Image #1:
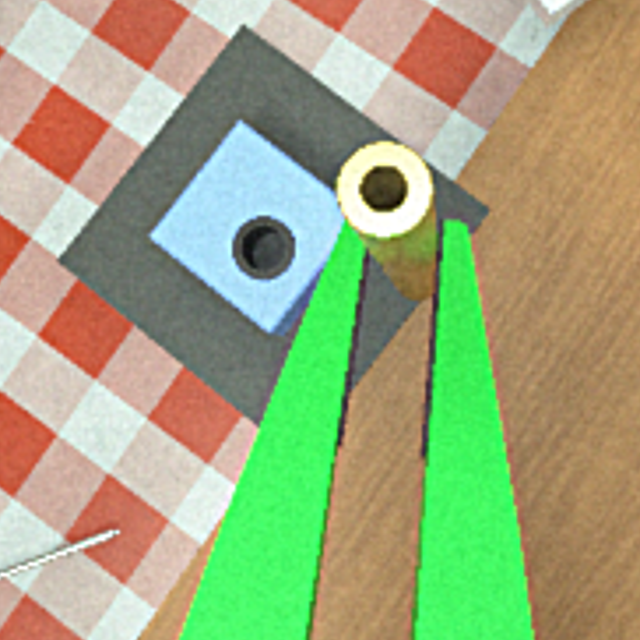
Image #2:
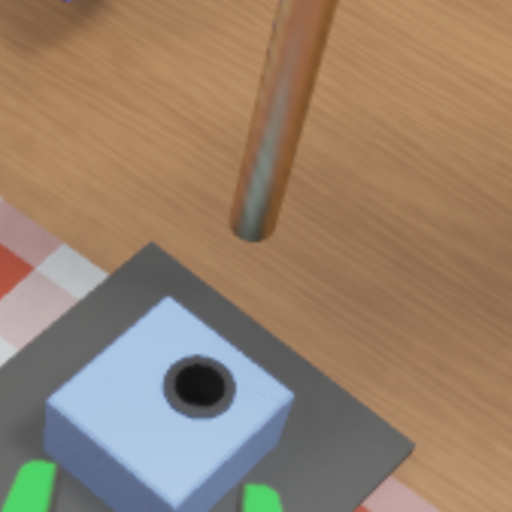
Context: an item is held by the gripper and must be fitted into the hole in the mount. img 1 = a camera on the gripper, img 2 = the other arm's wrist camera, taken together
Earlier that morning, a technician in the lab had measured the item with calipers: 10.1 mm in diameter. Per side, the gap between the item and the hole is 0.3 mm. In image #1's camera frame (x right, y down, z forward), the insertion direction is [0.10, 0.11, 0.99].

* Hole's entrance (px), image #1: [263, 247]
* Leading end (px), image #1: [417, 278]
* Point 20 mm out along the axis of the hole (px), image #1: [246, 237]
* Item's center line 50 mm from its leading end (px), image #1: [409, 256]
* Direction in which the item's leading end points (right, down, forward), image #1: [0.10, 0.11, 0.99]
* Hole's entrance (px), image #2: [199, 385]
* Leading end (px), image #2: [252, 223]
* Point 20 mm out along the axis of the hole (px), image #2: [213, 329]
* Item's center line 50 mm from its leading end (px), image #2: [297, 42]
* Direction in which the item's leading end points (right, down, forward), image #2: [-0.05, 0.46, 0.89]
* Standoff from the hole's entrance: 8.8 mm
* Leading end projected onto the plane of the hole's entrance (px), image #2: [245, 249]
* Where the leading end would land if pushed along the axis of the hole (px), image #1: [419, 281]
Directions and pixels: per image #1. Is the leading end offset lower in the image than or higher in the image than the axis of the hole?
Lower
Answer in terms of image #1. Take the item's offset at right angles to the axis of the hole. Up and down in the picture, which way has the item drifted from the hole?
Down
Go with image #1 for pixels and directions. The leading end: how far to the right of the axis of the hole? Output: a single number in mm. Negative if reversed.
36.3
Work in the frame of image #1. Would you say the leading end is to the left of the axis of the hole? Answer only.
No
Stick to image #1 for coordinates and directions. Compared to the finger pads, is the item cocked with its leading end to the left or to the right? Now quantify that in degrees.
Right, 3.1 degrees
